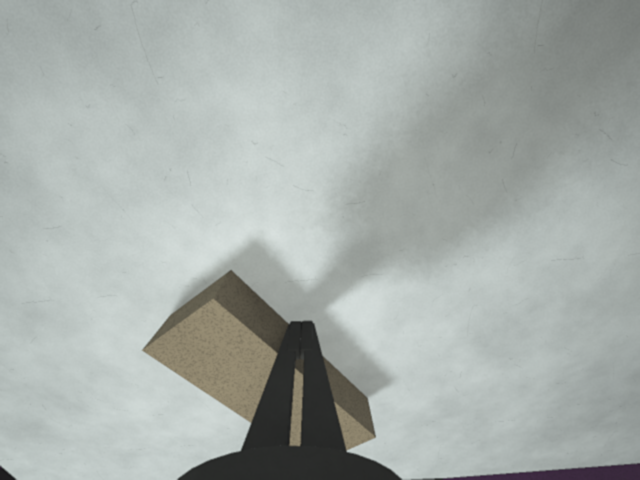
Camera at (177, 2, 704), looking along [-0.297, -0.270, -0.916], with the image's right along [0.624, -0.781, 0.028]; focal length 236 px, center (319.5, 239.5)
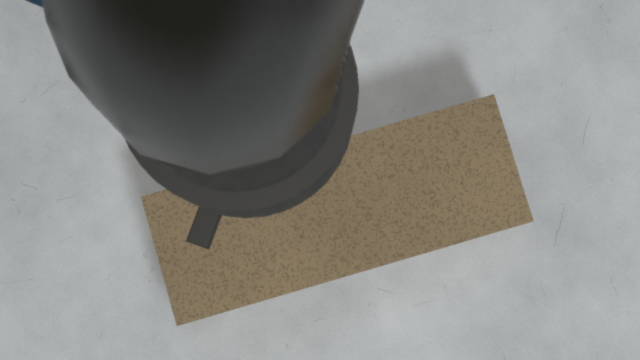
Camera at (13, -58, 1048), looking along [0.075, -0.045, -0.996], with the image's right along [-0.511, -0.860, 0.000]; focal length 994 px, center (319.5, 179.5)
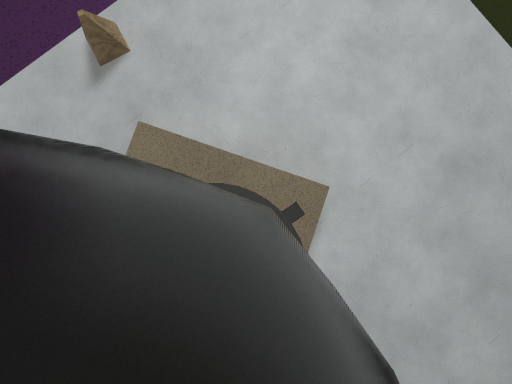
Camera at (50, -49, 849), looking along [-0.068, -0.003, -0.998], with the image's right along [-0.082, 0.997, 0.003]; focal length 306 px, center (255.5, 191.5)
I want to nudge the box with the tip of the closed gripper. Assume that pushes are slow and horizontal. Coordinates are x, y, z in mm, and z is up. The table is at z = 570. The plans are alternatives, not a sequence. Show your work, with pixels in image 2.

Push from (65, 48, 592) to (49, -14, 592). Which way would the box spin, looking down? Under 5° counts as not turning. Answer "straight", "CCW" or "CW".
Center of mass: (336, 210)
Path: (60, 289) to (197, 249)
The line of the push goes through the center of mass.
That leaves almost no lever to turn it.
Answer: straight

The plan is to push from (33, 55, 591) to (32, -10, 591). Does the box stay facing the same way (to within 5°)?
Center of mass: (336, 210)
Path: (83, 357) to (207, 286)
Looking along the push, its line passes 1 mm right of the center of mass.
That leaves almost no lever to turn it.
Answer: Yes

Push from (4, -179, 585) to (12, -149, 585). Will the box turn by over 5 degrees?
Center of mass: (336, 210)
Path: (551, 151) to (488, 170)
Looking along the push, its line passes 2 mm left of the center of mass.
That leaves almost no lever to turn it.
Answer: No
